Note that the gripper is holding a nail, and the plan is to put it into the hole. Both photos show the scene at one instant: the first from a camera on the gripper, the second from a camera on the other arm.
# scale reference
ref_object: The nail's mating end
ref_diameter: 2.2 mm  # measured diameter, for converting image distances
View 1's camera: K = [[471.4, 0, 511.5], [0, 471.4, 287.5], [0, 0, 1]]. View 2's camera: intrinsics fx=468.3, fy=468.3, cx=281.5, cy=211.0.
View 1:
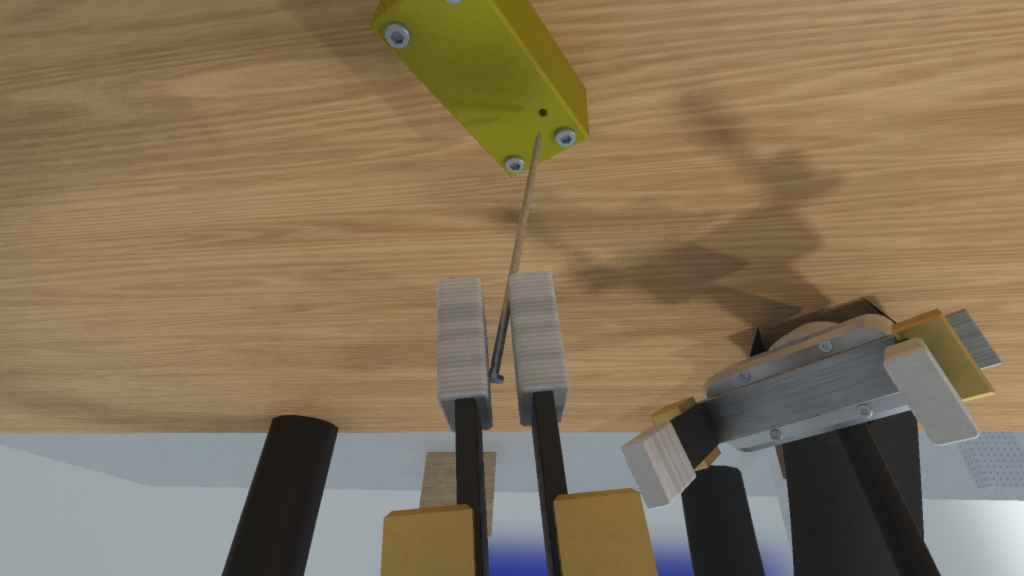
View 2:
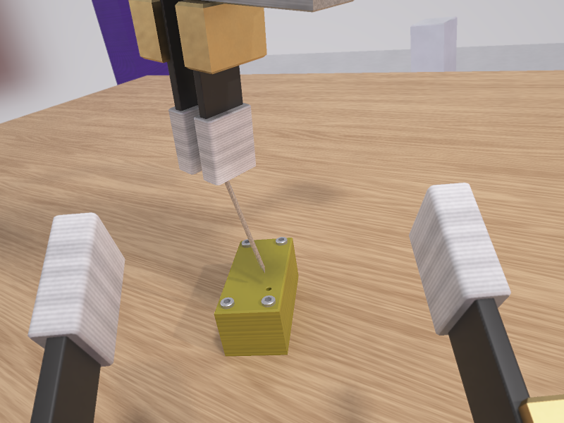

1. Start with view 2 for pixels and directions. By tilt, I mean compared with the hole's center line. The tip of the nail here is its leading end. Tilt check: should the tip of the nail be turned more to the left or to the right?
left

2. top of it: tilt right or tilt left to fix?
right

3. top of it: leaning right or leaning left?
left

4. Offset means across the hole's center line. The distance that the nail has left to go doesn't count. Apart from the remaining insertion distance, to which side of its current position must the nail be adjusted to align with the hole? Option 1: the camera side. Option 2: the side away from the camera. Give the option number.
1

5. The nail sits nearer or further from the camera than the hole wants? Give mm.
Further, 1 mm.
